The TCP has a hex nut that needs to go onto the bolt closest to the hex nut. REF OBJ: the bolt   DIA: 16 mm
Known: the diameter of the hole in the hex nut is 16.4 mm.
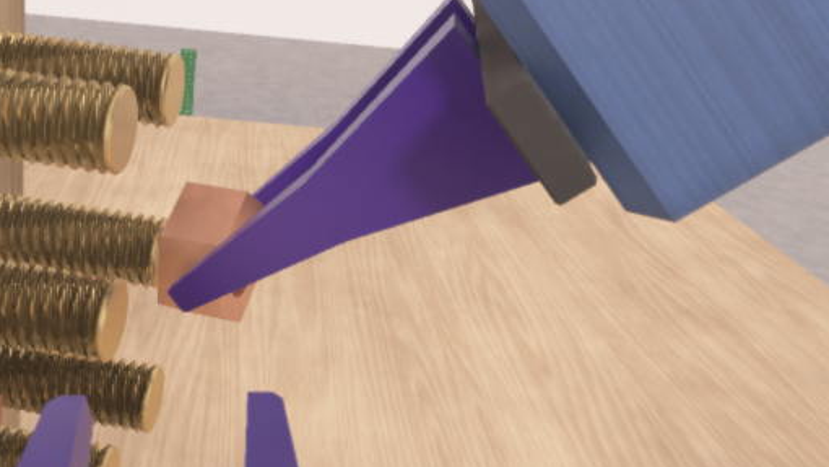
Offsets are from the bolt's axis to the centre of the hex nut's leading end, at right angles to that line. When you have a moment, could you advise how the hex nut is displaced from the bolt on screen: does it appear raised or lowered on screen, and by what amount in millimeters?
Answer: Raised, 2.0 mm
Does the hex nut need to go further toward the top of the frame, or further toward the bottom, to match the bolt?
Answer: Further toward the bottom
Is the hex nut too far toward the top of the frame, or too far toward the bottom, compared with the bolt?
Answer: Too far toward the top
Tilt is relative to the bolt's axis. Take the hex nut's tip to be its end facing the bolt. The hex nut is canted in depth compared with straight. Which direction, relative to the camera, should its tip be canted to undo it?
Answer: Toward the camera
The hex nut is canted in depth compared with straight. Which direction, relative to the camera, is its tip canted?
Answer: Away from the camera
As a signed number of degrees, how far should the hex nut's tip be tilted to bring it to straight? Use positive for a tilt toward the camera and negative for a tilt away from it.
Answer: +9°
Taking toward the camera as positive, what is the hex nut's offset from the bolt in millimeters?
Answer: 3.6 mm
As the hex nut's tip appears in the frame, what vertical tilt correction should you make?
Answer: Tip tilted down
